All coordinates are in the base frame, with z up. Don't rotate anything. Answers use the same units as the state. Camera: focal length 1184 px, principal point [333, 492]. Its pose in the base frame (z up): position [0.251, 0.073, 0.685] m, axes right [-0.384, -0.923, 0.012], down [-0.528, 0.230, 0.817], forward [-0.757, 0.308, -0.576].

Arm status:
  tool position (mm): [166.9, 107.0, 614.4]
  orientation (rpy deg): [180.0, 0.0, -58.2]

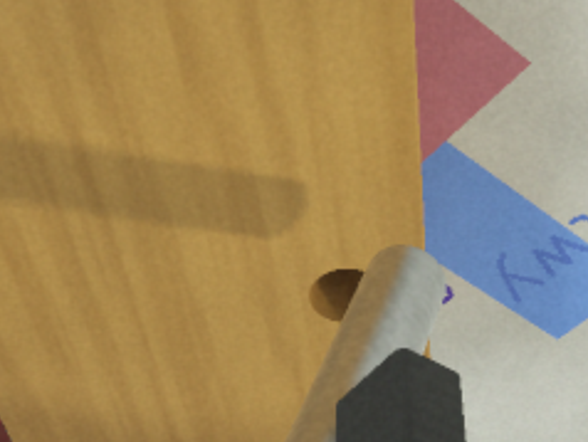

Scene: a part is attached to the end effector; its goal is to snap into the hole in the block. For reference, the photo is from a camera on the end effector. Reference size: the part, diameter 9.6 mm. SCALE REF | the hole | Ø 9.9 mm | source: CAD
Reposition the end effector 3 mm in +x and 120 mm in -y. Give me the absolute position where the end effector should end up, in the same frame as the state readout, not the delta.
[169.9, -13.0, 614.4]
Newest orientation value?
[180.0, 0.0, -58.2]
